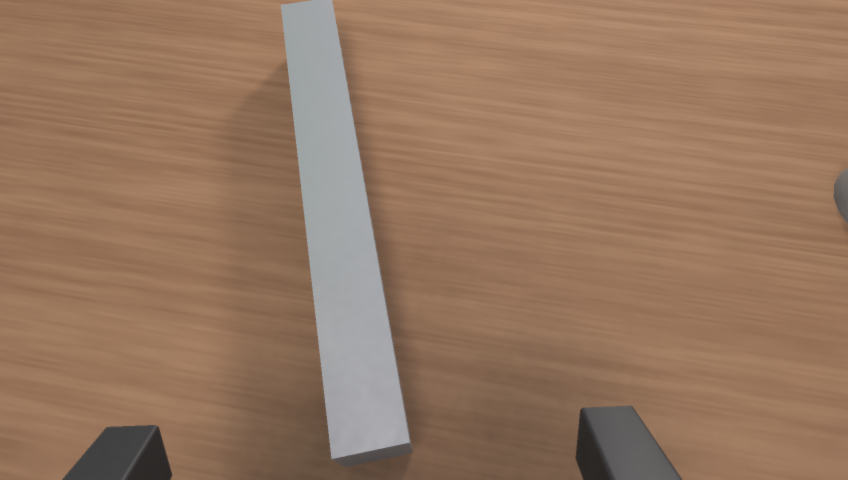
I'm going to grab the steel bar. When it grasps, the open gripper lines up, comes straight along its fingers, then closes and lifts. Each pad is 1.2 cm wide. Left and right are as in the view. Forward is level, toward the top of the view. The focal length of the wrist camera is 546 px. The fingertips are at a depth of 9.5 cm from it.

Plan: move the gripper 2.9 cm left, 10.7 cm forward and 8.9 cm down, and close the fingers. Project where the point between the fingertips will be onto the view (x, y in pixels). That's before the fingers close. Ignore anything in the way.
[334, 195]

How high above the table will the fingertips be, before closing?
1.1 cm

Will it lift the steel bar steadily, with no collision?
Yes.
